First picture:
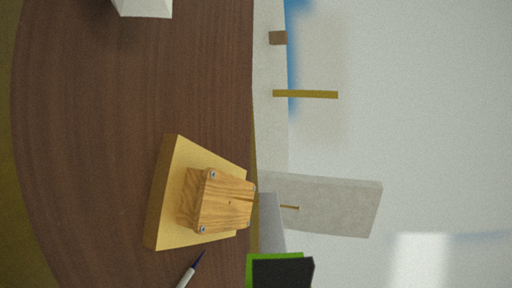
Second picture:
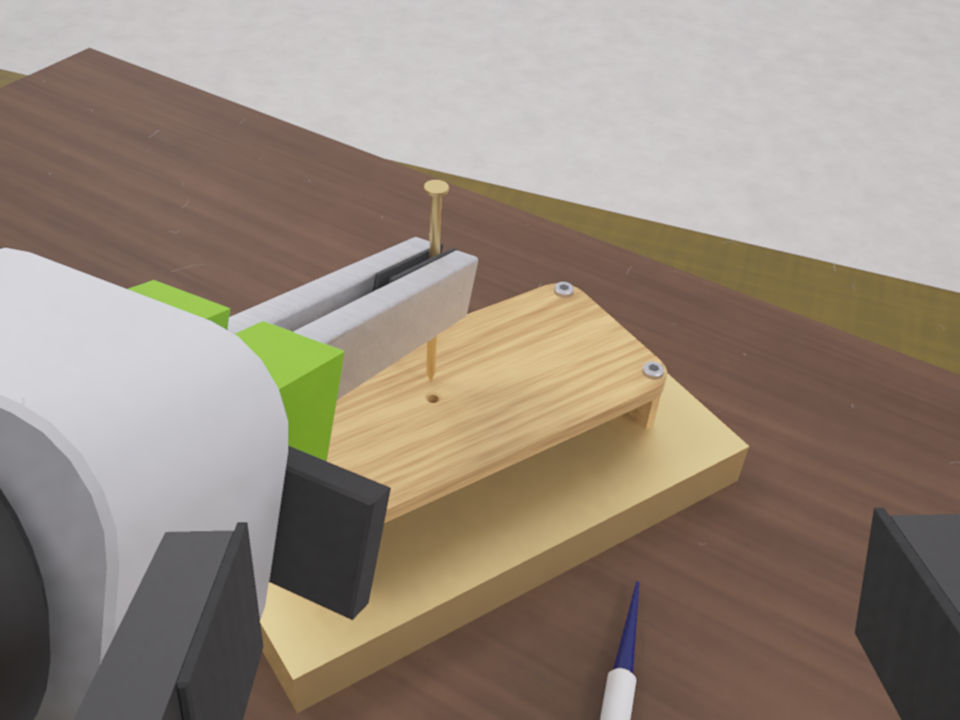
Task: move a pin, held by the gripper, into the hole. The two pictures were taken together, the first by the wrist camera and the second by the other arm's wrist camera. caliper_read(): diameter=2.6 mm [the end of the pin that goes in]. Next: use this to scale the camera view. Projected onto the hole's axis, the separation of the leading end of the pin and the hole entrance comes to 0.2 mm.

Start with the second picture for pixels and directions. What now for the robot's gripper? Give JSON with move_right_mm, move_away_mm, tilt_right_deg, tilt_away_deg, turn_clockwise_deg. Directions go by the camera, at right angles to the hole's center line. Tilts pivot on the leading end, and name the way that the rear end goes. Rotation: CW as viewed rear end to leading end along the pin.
{"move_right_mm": 0.8, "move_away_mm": -6.2, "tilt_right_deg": 0, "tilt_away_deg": 0, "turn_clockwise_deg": 0}
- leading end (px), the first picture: (232, 197)
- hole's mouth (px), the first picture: (229, 202)
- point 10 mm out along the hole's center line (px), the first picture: (239, 204)
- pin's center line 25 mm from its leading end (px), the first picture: (256, 201)
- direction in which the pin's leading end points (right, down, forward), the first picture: [-0.93, -0.08, 0.35]
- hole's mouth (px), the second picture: (433, 397)
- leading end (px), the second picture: (430, 381)
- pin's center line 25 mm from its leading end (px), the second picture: (432, 313)
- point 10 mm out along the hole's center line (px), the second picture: (434, 370)
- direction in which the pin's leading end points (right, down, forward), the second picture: [-0.05, 0.74, 0.67]
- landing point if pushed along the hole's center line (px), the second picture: (430, 382)
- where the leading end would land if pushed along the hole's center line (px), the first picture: (232, 197)
